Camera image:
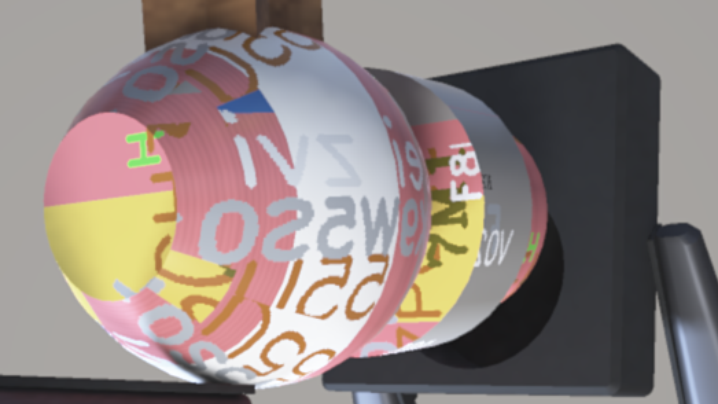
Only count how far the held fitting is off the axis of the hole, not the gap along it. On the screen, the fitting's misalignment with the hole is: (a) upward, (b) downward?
(a) upward
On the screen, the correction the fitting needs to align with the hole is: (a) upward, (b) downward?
(b) downward
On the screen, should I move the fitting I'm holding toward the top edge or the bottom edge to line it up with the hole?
bottom
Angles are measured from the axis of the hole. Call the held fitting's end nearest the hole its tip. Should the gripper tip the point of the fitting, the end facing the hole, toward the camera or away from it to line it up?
Toward the camera
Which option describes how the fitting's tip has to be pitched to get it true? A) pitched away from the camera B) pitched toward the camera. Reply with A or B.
B
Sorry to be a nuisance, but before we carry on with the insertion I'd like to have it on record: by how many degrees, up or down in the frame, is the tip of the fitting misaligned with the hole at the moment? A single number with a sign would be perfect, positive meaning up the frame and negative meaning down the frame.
+7°
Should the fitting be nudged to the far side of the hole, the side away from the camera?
Yes
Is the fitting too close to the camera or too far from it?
Too close
